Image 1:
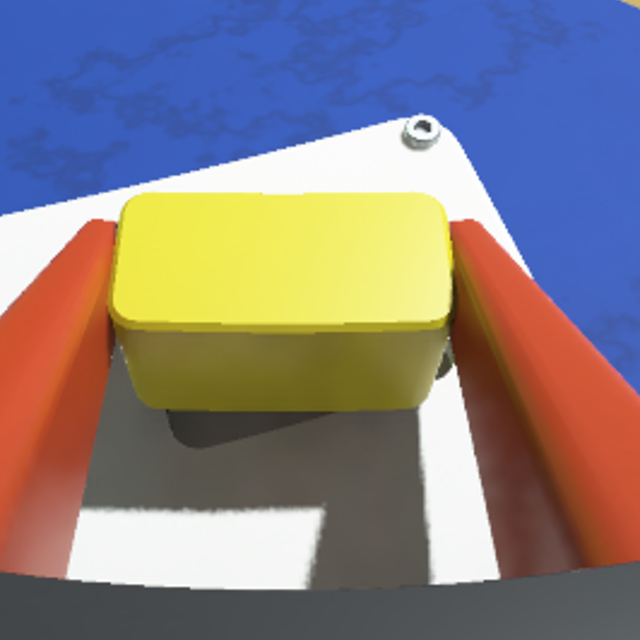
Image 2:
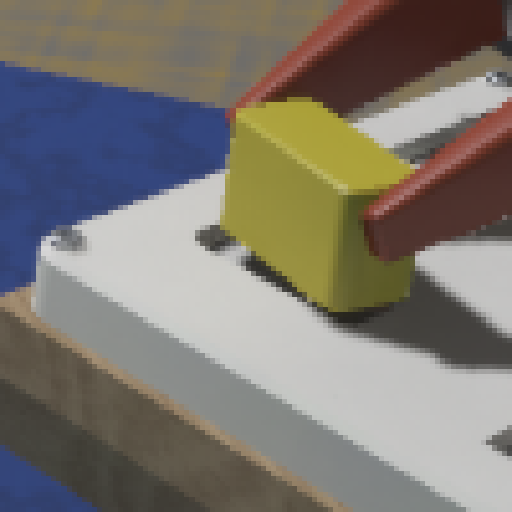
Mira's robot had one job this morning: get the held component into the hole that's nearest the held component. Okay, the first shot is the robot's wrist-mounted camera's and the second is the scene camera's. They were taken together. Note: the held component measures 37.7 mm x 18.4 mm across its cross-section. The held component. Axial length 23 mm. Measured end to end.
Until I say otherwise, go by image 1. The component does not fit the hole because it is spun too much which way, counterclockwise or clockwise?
clockwise
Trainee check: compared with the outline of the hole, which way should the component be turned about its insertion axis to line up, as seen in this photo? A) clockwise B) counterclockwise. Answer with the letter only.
B
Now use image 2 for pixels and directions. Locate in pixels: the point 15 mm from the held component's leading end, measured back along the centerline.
(323,185)
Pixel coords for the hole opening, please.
(299,266)
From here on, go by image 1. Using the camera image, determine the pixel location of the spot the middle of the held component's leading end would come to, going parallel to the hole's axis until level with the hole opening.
(283,357)
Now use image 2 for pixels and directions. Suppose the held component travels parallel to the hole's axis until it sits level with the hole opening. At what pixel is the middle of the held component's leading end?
(309,272)
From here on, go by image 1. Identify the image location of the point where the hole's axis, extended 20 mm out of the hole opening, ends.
(297,278)
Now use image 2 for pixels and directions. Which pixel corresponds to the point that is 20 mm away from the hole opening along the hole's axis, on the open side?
(318,167)
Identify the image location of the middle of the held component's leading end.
(312,261)
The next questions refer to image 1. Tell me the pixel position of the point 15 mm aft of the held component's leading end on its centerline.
(283,293)
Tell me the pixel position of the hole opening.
(302,353)
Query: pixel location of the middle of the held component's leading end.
(283,350)
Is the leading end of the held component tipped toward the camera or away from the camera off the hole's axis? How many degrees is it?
0°
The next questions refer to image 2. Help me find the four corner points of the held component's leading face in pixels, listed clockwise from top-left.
(217,225), (293,212), (410,299), (332,315)
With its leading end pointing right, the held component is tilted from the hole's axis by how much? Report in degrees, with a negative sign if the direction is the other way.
2
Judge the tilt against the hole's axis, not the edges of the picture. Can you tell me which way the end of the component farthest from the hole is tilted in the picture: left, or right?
Left
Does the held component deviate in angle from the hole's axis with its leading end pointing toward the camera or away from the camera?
Toward
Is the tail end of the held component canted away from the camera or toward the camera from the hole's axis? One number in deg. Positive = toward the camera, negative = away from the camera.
-2
